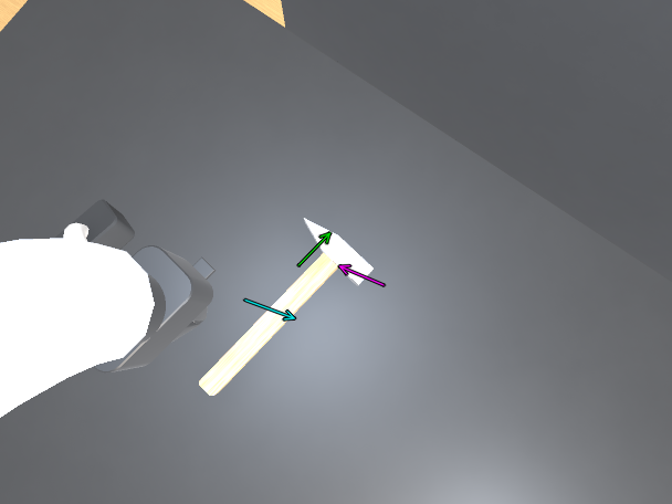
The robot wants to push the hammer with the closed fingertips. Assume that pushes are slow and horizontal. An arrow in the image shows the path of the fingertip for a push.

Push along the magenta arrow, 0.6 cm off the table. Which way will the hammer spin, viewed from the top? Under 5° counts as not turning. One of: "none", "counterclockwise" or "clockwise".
none
